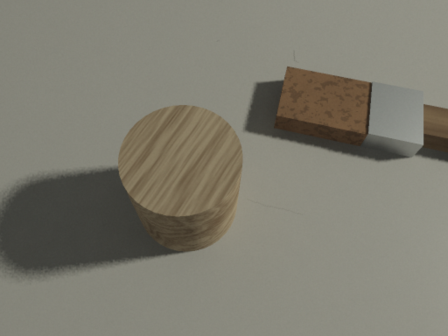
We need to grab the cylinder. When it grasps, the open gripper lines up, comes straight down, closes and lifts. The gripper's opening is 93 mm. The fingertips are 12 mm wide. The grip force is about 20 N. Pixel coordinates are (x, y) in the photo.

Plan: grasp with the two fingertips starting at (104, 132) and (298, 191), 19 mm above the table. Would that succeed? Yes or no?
Yes
